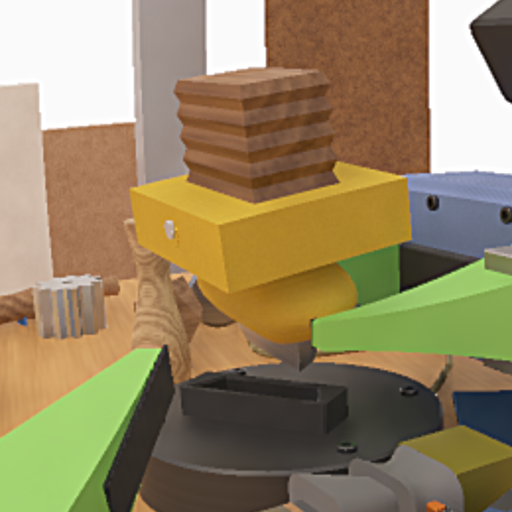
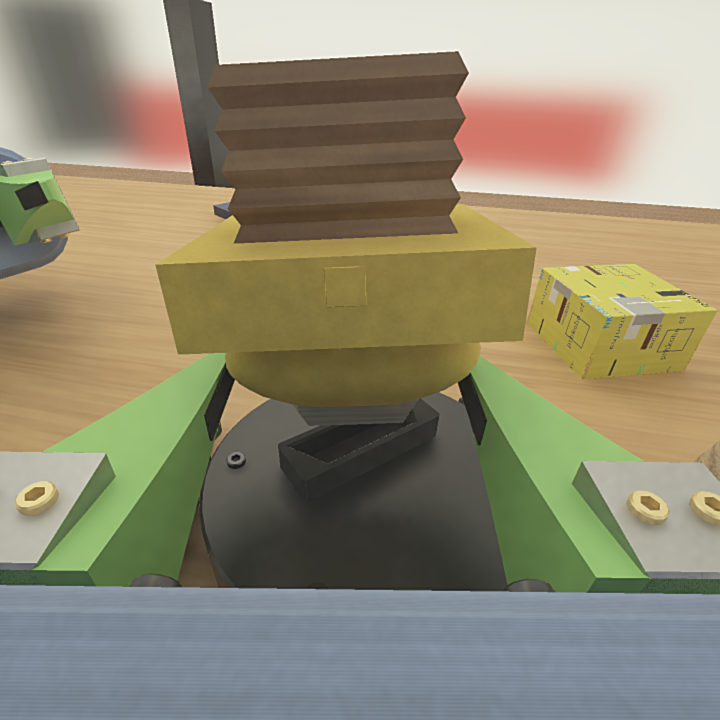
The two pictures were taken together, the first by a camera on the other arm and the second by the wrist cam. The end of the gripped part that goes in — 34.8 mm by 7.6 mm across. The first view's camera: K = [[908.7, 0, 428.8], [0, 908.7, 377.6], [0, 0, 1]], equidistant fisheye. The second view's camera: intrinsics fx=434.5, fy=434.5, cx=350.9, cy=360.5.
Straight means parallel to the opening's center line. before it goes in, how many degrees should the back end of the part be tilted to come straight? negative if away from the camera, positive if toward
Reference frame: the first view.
-7°

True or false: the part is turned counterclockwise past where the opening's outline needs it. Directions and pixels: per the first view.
False

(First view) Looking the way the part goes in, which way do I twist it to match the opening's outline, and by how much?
Counterclockwise, 34°

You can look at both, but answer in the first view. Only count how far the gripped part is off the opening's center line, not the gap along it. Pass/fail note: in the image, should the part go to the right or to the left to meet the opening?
To the left

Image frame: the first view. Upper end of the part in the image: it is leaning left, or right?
left
